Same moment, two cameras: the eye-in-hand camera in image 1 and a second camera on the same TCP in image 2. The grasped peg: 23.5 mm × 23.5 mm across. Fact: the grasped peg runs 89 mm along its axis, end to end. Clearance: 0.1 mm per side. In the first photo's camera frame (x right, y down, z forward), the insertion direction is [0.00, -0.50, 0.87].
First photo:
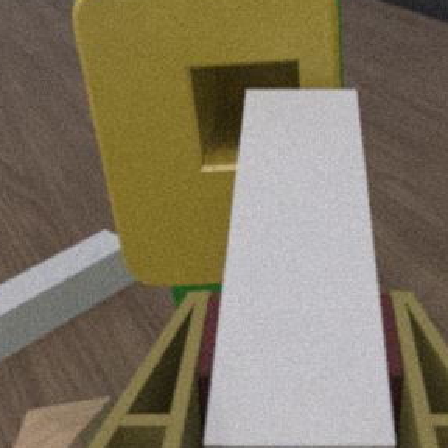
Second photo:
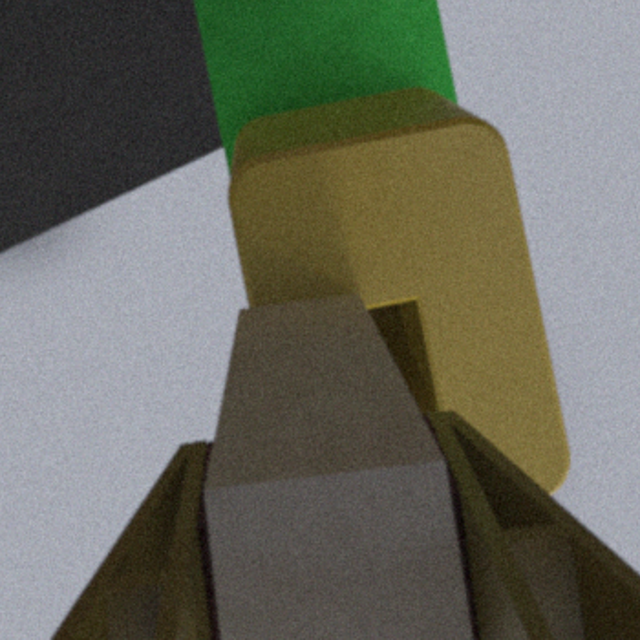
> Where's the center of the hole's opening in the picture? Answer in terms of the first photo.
(248, 117)
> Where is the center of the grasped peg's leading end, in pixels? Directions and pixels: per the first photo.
(301, 136)
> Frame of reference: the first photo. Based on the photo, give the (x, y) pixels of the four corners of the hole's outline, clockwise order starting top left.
(189, 69), (298, 62), (305, 162), (202, 168)
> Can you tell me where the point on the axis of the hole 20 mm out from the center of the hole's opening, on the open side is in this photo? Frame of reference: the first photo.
(243, 155)
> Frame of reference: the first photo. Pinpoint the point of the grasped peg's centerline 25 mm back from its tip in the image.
(301, 204)
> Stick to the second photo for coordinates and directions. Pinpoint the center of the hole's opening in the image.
(369, 372)
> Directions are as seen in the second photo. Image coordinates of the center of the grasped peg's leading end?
(307, 364)
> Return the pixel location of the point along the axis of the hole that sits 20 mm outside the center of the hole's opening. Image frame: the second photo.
(383, 421)
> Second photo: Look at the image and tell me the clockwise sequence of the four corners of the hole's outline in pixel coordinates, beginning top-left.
(297, 323), (417, 300), (441, 421), (321, 444)
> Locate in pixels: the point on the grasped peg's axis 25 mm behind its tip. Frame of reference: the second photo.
(313, 403)
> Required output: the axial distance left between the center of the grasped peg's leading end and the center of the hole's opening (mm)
2.0 mm
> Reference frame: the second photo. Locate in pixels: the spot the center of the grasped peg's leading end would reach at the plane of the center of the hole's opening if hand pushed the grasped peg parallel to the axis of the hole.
(306, 360)
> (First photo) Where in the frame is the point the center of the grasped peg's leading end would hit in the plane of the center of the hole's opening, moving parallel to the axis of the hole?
(301, 133)
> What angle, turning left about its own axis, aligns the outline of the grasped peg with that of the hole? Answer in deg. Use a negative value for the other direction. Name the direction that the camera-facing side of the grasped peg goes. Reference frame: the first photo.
4
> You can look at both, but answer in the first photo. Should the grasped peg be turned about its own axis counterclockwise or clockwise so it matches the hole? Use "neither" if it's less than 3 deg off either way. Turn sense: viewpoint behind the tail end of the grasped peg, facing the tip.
Counterclockwise
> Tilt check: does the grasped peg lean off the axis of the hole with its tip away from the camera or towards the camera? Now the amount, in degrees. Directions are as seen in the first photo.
Towards, 9 deg
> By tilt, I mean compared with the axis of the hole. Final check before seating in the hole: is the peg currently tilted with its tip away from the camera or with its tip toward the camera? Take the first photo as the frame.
It is tilted with its tip 9° toward the camera.
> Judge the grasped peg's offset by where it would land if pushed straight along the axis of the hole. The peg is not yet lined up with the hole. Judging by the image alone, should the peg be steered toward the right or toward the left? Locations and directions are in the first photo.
Toward the left
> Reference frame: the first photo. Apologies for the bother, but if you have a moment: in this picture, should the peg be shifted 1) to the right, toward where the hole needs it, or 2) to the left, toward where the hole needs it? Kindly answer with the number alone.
2
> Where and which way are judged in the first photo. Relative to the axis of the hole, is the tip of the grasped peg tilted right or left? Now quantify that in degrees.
Left, 1 deg
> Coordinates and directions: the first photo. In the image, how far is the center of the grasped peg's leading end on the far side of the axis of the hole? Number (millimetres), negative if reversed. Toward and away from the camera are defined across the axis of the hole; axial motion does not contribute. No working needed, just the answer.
2.8
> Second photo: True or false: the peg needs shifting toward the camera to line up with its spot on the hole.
False
